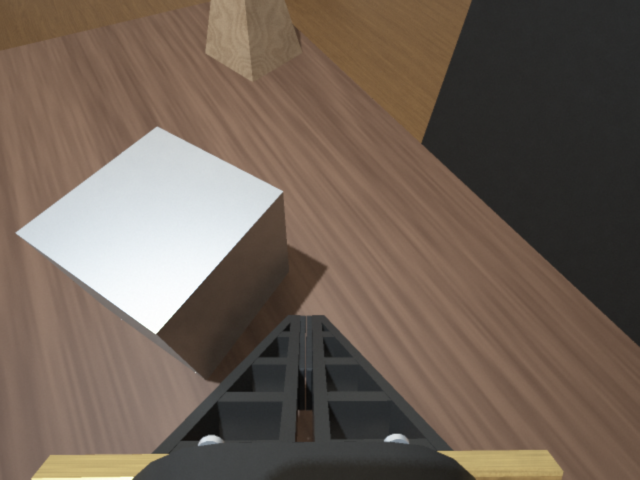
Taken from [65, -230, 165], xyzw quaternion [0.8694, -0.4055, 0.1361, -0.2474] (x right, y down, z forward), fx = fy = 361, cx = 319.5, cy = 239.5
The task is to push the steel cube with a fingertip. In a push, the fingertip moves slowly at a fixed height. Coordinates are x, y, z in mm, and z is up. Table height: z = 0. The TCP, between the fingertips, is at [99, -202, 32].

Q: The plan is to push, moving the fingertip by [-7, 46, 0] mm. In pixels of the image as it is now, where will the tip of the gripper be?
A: [209, 274]

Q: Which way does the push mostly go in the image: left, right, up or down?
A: left

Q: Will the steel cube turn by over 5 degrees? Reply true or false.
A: false

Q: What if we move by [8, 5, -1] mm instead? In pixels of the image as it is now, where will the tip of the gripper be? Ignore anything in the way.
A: [310, 310]

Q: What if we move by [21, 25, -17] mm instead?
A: [293, 275]
